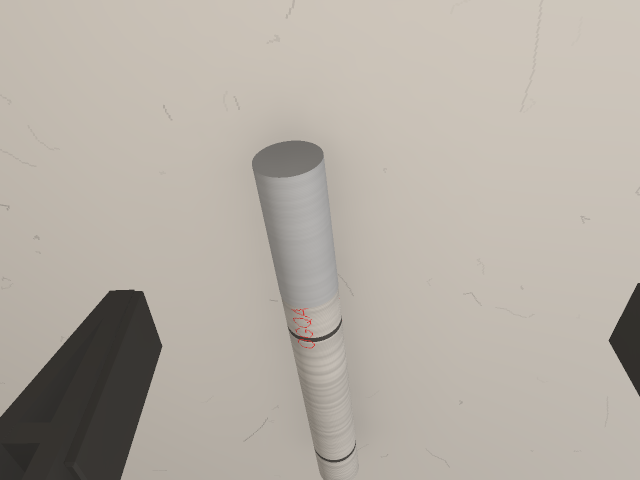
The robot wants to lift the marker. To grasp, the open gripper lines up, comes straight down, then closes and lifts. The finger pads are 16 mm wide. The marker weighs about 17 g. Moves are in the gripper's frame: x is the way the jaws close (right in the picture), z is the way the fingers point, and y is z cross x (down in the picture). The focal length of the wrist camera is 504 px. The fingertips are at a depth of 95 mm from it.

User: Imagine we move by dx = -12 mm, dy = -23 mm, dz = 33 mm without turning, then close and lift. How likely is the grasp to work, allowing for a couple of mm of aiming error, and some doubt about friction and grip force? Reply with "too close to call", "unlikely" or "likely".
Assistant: too close to call

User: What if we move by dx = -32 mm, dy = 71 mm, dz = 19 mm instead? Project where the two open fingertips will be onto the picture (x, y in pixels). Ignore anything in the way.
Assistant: (122, 427) and (406, 424)

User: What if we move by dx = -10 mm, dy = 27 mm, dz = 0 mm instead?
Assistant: (139, 399) and (535, 395)

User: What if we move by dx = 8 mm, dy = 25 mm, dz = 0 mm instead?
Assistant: (218, 395) and (620, 390)

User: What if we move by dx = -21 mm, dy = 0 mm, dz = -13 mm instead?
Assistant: (9, 379) and (527, 373)

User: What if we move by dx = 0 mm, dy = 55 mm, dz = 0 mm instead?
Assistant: (204, 463) and (545, 460)
